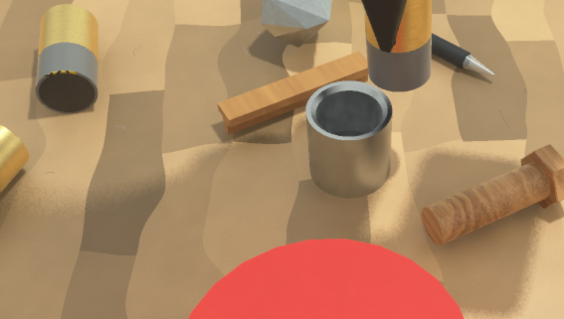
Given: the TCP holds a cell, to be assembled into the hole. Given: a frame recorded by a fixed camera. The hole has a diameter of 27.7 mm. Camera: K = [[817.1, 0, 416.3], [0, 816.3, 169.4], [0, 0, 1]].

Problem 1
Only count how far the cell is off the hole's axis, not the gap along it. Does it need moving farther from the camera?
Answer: No.

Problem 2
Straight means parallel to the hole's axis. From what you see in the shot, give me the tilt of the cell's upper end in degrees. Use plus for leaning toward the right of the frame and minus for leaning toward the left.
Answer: -3°

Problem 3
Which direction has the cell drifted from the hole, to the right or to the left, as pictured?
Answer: It has drifted to the right.

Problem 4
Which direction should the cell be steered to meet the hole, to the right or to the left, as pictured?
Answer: It should be steered to the left.

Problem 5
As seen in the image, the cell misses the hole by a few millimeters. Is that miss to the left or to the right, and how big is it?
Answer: To the right, 20.5 mm
